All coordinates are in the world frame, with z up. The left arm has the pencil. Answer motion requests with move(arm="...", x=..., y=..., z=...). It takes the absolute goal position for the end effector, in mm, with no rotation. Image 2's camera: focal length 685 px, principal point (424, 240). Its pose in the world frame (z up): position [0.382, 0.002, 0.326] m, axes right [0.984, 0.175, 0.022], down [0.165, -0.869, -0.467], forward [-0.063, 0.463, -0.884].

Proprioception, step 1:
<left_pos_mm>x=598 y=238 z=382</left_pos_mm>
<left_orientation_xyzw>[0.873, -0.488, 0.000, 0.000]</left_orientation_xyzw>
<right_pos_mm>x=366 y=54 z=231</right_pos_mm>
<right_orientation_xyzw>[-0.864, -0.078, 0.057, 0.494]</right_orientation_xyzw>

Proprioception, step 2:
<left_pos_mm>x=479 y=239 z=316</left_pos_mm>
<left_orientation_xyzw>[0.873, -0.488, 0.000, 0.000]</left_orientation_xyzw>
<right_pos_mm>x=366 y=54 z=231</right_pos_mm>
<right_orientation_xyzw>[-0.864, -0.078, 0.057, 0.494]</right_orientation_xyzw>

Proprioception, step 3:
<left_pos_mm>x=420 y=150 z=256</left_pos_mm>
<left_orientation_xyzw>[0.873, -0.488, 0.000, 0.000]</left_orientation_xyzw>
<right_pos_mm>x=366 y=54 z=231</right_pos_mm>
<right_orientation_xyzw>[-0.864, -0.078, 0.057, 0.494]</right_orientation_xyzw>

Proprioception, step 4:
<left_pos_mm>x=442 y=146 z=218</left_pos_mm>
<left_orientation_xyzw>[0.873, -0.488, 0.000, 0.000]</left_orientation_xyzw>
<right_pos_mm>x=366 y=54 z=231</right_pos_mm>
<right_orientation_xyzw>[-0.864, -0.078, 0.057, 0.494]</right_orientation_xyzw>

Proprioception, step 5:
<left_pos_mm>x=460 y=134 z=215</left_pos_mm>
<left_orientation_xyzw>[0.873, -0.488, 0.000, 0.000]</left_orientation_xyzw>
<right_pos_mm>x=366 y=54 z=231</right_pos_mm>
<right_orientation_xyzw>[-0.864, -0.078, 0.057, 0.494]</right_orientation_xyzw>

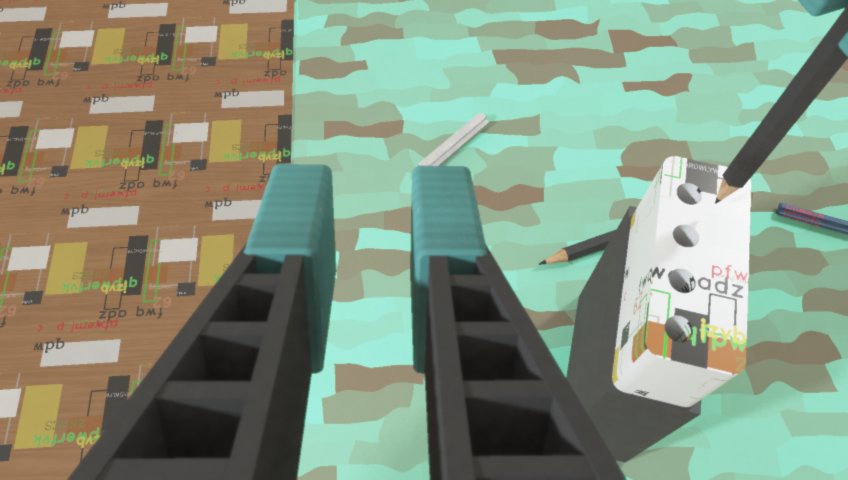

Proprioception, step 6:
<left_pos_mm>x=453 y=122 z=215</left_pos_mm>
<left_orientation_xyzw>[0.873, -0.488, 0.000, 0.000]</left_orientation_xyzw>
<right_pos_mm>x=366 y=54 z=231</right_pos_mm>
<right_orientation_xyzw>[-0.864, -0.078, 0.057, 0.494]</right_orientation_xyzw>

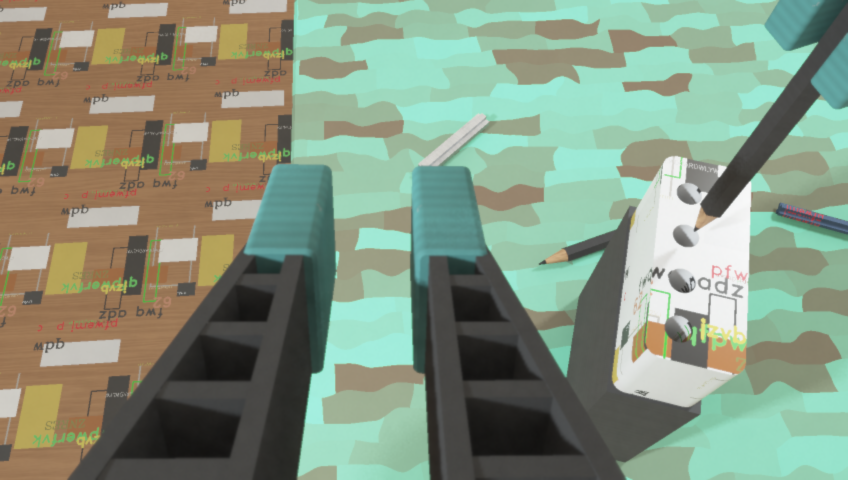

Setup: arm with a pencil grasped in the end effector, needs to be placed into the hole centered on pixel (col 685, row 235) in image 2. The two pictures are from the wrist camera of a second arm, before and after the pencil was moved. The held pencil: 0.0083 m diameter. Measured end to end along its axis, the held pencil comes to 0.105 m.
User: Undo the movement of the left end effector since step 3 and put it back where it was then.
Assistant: move(arm="left", x=420, y=150, z=256)

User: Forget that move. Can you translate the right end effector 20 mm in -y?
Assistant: move(arm="right", x=366, y=34, z=231)
